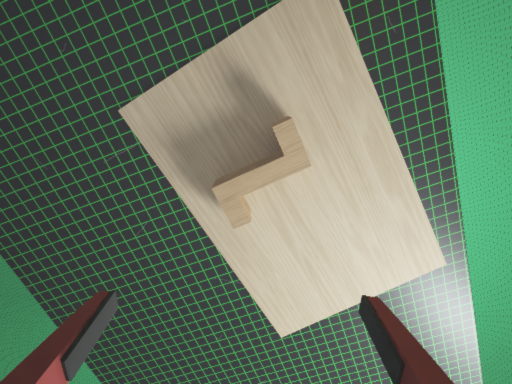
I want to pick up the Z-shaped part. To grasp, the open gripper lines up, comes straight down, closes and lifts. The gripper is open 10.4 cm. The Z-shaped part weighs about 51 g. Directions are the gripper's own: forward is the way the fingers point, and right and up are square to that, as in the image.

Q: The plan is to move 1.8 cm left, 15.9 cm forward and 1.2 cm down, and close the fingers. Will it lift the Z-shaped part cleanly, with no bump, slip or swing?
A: Yes.

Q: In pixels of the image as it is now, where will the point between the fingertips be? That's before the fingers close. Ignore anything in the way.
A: [229, 197]

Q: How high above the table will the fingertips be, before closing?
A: 2.2 cm

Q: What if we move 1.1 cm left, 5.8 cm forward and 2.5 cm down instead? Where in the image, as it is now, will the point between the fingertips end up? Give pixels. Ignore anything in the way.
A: [226, 268]

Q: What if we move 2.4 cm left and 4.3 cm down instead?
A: [188, 372]

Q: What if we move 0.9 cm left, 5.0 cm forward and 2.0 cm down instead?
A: [228, 270]

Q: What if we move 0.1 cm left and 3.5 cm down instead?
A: [237, 360]
